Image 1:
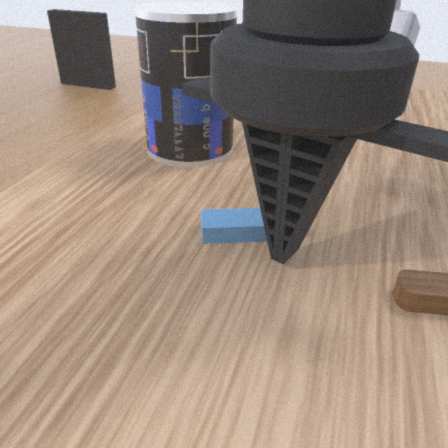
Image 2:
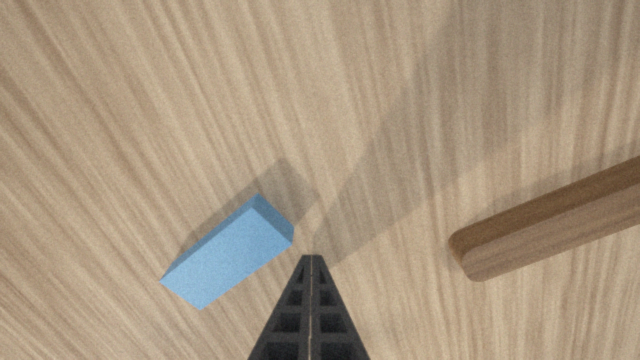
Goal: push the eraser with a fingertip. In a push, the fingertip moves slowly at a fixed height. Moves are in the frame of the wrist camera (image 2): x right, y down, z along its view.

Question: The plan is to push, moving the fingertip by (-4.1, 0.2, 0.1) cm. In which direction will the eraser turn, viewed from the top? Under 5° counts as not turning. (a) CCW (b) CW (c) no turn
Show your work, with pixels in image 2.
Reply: The push goes from (311, 271) to (213, 276).
In image 2, it goes mostly left.
The center of mass is at (227, 253).
The push's line passes below the center of mass.
Pushing left, below the center of mass, turns it clockwise.
Answer: b

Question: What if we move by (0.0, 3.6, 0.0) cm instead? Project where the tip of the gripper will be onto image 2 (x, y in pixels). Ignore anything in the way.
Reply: (310, 358)

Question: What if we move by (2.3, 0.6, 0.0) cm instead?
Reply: (367, 286)

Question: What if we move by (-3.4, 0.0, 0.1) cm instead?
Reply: (230, 270)

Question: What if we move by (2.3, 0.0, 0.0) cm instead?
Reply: (367, 271)
